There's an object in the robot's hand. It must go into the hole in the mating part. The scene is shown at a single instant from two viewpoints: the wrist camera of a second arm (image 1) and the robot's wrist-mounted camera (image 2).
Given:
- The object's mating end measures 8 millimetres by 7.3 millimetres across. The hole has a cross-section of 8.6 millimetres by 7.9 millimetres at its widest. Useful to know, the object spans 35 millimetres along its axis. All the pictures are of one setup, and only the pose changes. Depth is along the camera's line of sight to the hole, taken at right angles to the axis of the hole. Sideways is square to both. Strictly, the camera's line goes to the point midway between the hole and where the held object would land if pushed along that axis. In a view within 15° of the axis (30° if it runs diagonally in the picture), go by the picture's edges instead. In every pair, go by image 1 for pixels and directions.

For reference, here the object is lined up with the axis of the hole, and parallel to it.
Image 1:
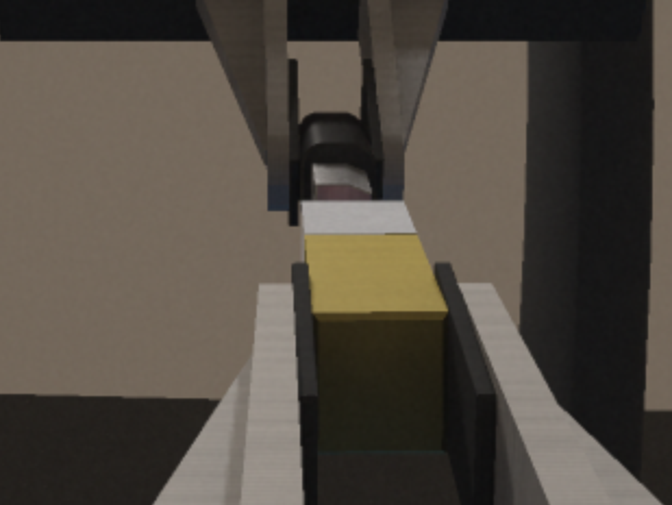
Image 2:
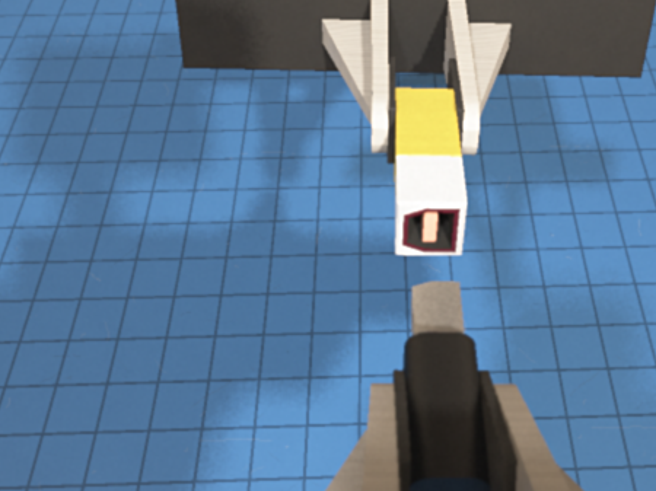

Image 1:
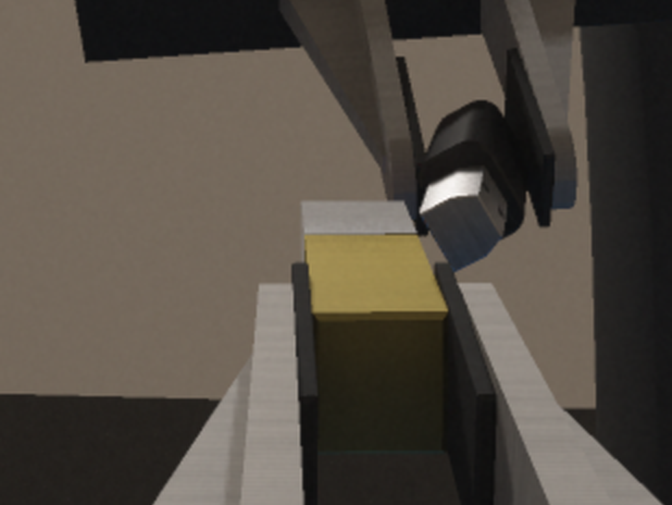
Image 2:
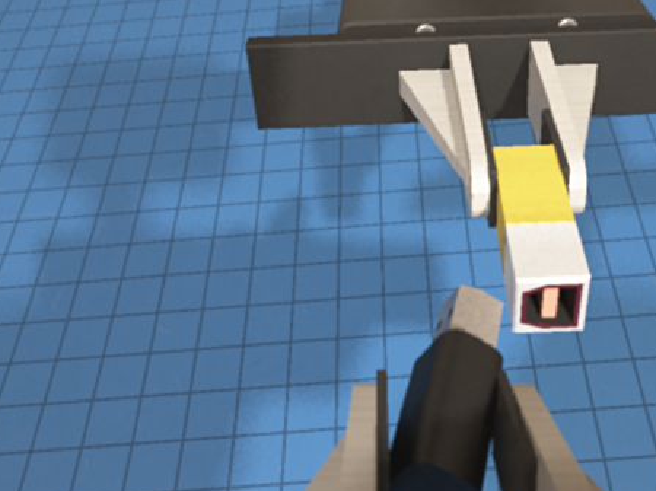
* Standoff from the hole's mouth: 0.001 m

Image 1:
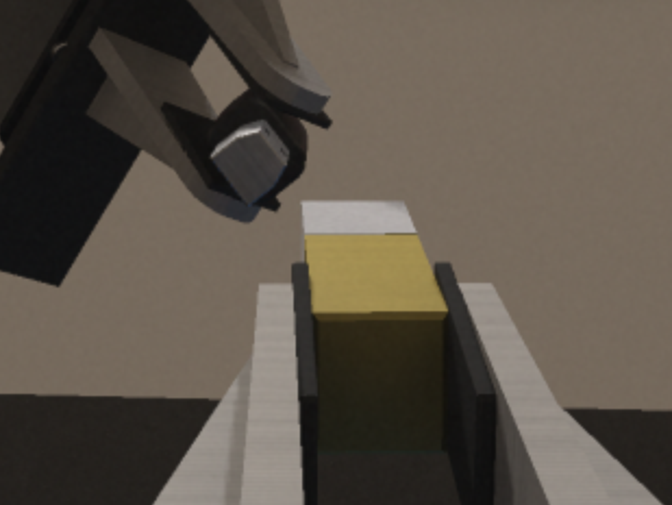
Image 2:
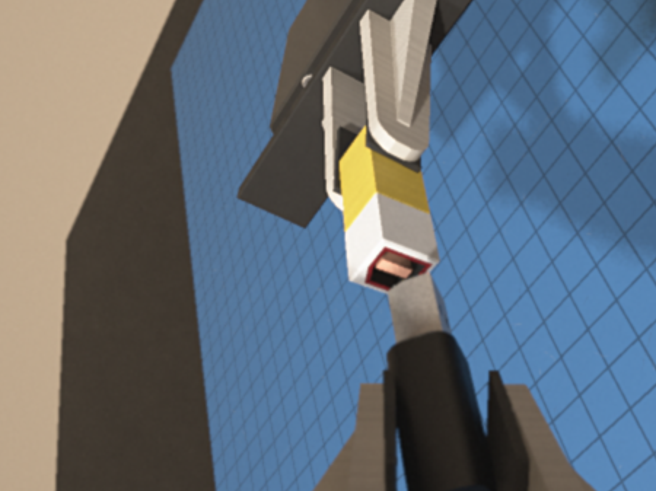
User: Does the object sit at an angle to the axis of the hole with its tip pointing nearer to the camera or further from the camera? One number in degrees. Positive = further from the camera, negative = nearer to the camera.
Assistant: -4
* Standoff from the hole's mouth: 0.018 m

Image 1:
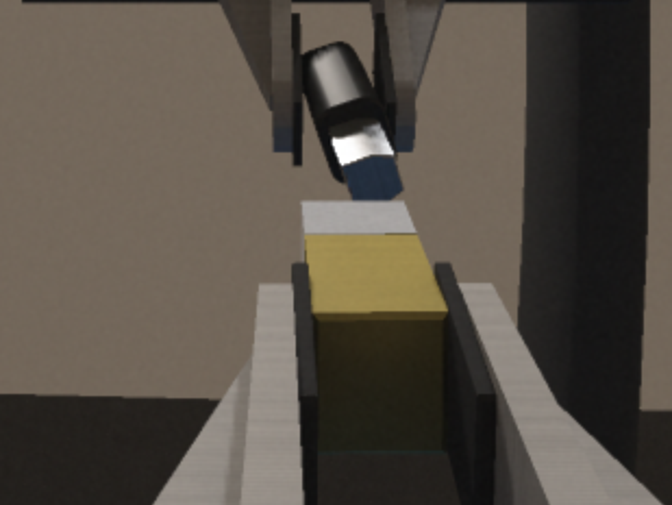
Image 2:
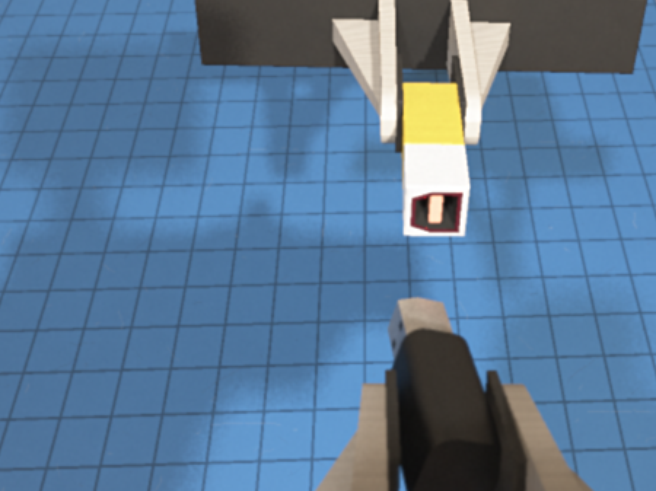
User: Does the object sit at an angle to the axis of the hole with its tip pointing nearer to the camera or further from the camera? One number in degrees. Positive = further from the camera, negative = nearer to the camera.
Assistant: 15
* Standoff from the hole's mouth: 0.027 m

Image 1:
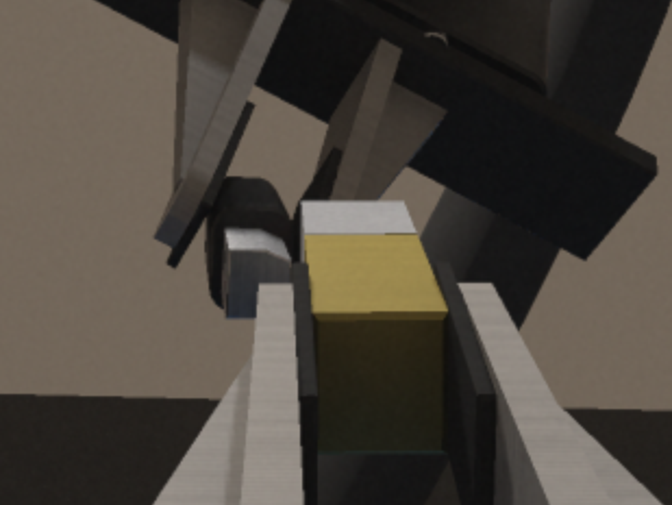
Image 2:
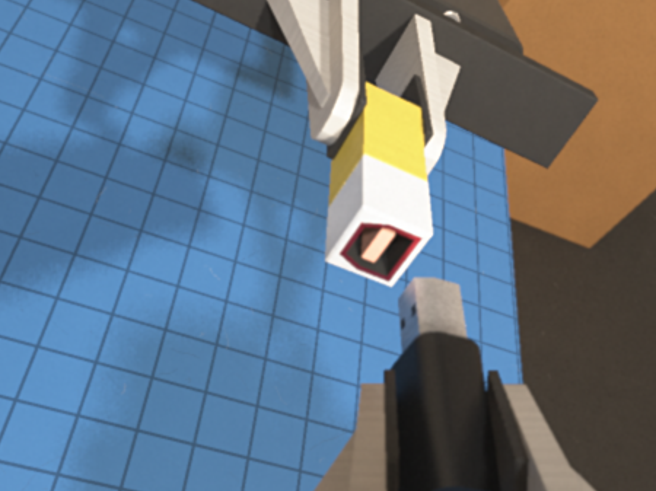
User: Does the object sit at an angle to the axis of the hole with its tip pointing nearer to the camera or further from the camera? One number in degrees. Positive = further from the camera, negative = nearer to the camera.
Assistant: -4
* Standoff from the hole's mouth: 0.001 m
